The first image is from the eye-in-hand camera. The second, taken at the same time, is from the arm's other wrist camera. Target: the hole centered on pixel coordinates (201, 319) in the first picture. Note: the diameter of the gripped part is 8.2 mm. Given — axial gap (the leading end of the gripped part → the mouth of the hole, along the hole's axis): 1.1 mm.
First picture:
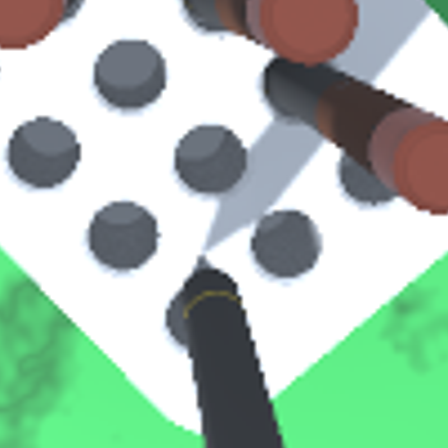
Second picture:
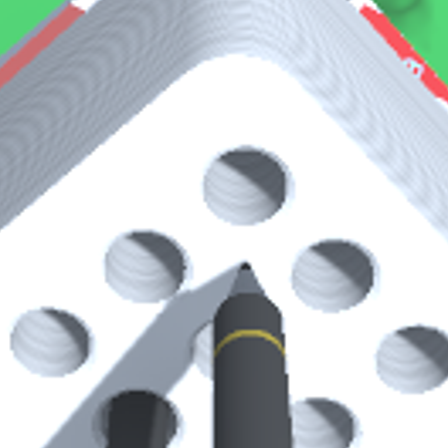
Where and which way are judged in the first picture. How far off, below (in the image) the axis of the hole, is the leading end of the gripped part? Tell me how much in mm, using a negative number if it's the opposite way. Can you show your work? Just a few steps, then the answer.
Leading end at [200, 258], hole at [201, 319]
Gap along the axis ≈ 1.1 mm
Pushed straight in, it lands at [200, 256]
Its miss has a component of 62.3 px toward the top of the picture
Scale that way ≈ 6.57 px/mm
Offset = 62.3 / 6.57 = 9.5 mm
Answer: -9.5
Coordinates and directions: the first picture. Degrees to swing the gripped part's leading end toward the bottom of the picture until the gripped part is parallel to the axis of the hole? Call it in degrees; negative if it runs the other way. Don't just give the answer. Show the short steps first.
Leading end at [200, 258]
50 mm back along its center line: [229, 382]
If it were straight, that would be at [229, 341]
The difference has a component of 41.5 px toward the bottom of the picture
At about 8.39 px/mm, that's 41.5 / 8.39 = 4.9 mm
Its tail end leans asin(4.9 / 50) = 6° that way, so its leading end points toward the top of the picture
Answer: 6
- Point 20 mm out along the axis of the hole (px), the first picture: [211, 353]
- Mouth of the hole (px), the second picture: [244, 191]
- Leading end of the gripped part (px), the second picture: [245, 263]
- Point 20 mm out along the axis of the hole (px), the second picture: [247, 270]
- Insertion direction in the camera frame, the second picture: [0.03, -0.56, 0.83]
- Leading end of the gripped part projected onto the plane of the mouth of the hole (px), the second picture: [245, 259]
